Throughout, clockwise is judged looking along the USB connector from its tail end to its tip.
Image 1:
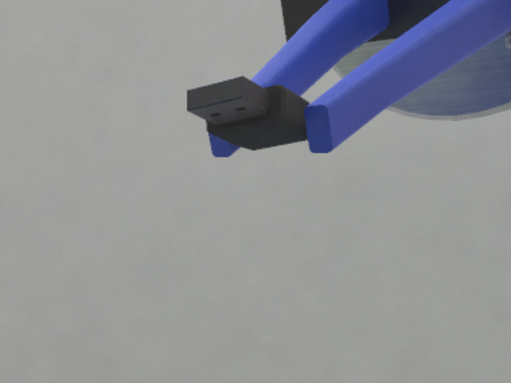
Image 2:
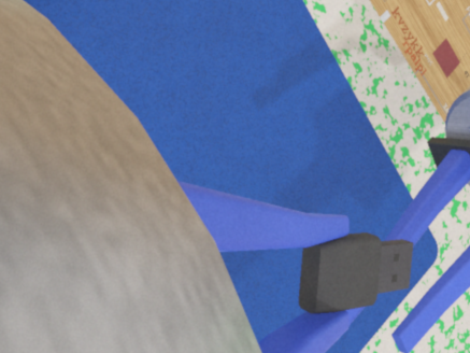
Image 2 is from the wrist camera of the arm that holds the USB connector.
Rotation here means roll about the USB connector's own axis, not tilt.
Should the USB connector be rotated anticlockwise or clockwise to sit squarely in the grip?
Anticlockwise
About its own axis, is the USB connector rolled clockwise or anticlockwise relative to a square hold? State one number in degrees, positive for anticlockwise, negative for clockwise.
-8.1
